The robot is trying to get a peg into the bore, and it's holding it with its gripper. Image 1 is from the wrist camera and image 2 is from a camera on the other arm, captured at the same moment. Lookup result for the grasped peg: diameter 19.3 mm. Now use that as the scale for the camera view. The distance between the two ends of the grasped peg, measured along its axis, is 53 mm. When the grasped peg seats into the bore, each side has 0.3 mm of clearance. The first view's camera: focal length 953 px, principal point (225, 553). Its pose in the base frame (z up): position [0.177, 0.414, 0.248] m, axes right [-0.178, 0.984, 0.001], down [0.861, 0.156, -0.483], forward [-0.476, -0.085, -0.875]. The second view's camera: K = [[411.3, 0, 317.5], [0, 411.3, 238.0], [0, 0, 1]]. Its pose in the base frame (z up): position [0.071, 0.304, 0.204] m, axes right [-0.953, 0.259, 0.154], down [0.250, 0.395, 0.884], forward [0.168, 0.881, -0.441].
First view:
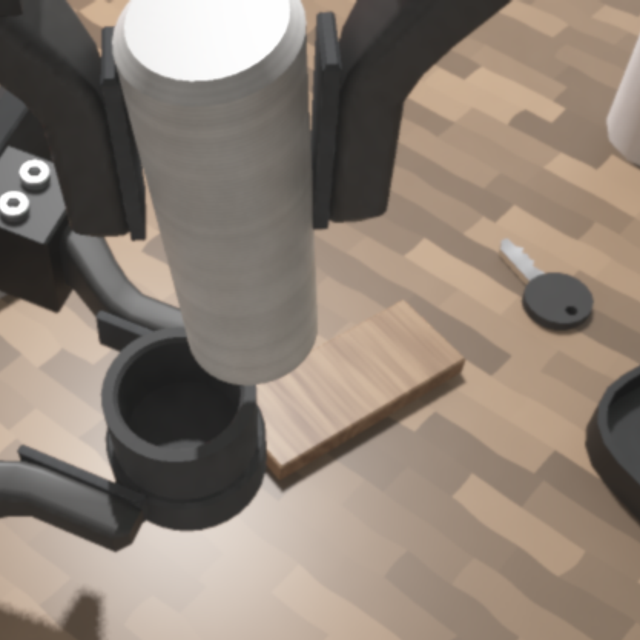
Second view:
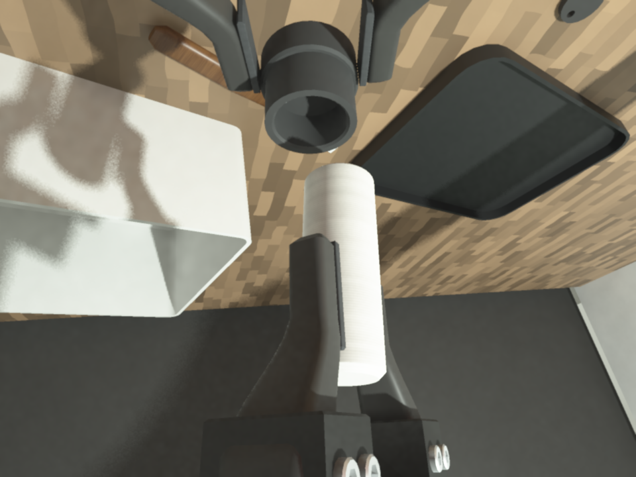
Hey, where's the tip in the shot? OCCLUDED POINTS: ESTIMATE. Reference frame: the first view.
(253, 334)

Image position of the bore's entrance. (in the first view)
(178, 392)

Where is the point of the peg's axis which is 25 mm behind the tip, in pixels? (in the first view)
(236, 219)

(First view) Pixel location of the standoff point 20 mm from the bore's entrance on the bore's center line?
(166, 315)

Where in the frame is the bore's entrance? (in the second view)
(311, 125)

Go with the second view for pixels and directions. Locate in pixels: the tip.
(338, 181)

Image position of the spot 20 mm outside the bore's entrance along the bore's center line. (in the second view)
(313, 187)

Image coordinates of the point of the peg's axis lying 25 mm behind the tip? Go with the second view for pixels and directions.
(340, 261)

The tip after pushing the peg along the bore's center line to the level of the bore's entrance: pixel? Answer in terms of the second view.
(336, 147)

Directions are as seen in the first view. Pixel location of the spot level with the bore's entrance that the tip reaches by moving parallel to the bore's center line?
(254, 377)

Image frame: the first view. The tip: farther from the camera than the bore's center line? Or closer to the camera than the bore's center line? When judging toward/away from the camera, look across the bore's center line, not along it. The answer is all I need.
farther

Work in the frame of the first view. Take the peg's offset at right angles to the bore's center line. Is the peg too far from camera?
Yes

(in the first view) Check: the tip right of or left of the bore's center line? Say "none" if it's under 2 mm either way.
right

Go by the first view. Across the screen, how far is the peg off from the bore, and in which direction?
12.3 mm to the right

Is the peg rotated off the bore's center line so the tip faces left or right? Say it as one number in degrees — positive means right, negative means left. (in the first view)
4

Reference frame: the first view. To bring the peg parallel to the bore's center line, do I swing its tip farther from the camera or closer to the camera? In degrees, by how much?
1° closer

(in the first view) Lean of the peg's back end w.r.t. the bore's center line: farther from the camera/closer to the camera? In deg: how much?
1° closer

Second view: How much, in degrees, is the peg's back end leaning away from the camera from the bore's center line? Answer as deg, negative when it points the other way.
-3

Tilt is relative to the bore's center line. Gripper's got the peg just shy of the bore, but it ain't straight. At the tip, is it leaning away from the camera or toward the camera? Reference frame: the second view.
Away

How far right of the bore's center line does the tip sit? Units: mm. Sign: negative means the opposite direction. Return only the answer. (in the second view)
6.8
